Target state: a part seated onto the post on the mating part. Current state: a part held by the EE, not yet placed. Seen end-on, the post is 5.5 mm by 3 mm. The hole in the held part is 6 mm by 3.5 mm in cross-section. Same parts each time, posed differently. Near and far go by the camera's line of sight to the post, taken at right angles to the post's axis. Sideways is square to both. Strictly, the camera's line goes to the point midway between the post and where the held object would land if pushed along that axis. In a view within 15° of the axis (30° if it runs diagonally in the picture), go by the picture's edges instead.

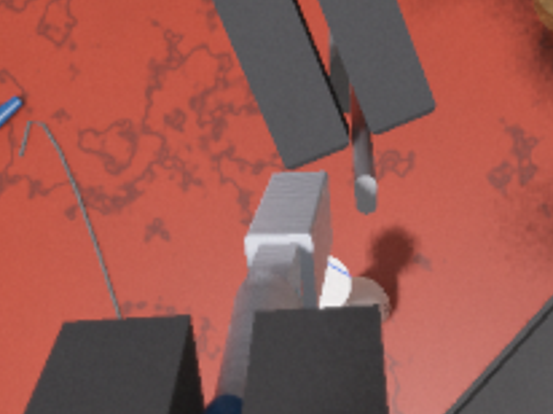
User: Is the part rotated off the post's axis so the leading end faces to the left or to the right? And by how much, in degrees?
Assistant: 4.1° right

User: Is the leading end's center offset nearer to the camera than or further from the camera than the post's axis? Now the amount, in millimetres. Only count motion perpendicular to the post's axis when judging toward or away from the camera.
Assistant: 0.1 mm nearer

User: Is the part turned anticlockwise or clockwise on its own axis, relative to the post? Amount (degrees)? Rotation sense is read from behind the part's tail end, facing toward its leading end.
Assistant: 0.4° anticlockwise

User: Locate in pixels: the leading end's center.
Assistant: (302, 208)

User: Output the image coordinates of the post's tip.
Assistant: (366, 195)

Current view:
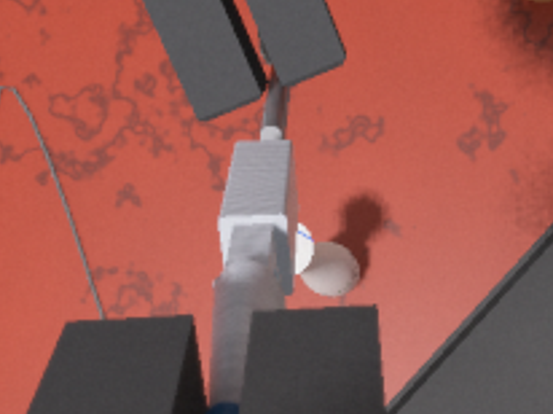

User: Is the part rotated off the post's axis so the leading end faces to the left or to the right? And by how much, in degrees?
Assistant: 0.0°

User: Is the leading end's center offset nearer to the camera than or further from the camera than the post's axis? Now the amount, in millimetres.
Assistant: 0.0 mm

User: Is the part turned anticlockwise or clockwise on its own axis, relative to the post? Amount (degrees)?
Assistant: 0.0°

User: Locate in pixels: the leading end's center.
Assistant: (267, 176)

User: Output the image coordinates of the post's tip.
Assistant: (271, 145)

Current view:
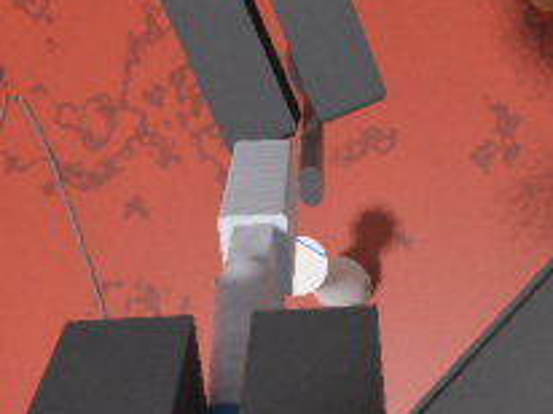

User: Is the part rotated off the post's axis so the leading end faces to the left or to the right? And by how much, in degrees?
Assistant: 0.0°

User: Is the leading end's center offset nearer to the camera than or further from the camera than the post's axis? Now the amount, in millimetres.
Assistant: 1.2 mm nearer

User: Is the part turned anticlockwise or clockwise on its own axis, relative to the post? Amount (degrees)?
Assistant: 0.2° anticlockwise

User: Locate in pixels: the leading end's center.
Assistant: (267, 176)

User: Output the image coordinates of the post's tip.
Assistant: (310, 186)

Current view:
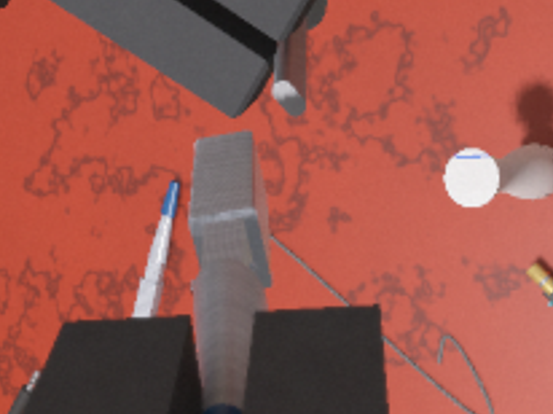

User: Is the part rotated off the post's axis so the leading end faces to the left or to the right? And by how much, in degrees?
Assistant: 3.3° left

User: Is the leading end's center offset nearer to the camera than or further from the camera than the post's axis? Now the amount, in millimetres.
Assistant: 5.2 mm further

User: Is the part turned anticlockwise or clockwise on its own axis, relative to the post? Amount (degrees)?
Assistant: 29.7° clockwise

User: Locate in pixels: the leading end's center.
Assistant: (231, 170)

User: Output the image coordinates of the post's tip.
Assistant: (289, 99)

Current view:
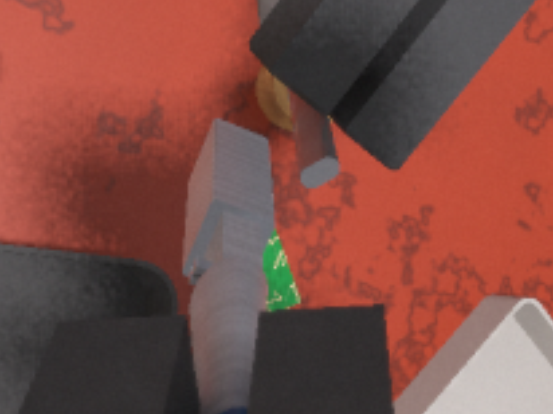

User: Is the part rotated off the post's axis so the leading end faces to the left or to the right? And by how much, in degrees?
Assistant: 0.0°

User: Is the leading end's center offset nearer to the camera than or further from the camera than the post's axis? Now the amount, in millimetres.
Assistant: 2.5 mm nearer

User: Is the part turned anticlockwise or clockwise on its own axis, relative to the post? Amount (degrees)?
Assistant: 35.9° anticlockwise

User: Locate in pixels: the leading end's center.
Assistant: (228, 161)

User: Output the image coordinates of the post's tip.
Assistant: (320, 173)

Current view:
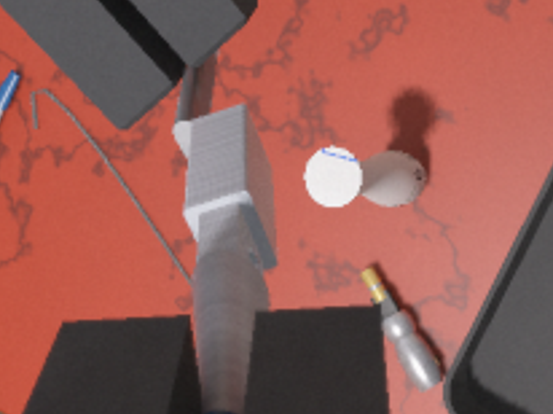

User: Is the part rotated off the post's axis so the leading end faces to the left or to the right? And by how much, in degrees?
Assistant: 1.7° left

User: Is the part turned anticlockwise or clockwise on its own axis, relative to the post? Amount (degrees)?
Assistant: 3.4° clockwise

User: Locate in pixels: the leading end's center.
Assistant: (232, 145)

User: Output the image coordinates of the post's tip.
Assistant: (189, 140)

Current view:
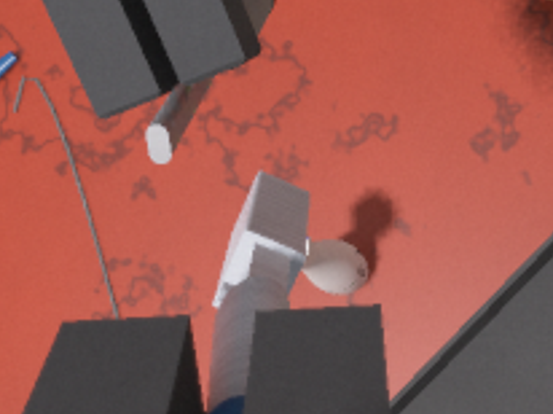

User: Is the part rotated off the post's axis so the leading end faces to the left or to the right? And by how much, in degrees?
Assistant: 0.8° left

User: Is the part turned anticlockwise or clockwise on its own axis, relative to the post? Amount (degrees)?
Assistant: 27.5° clockwise

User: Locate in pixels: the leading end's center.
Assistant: (271, 214)

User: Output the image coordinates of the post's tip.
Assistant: (158, 144)

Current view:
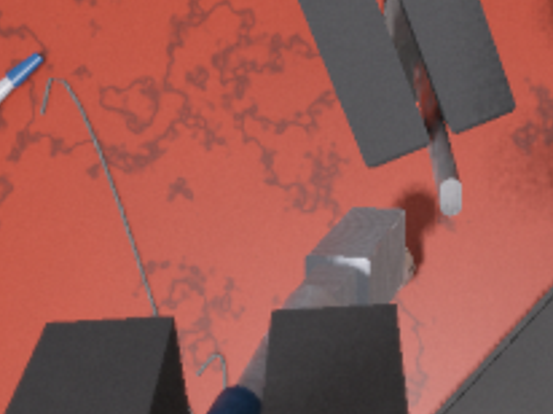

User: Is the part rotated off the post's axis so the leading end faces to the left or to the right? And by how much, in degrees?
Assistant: 10.9° right

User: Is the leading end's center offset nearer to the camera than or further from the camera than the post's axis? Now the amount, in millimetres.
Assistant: 0.9 mm further

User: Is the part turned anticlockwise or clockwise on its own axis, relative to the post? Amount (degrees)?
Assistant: 1.9° clockwise

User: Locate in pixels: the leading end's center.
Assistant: (377, 243)

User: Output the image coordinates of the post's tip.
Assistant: (451, 197)
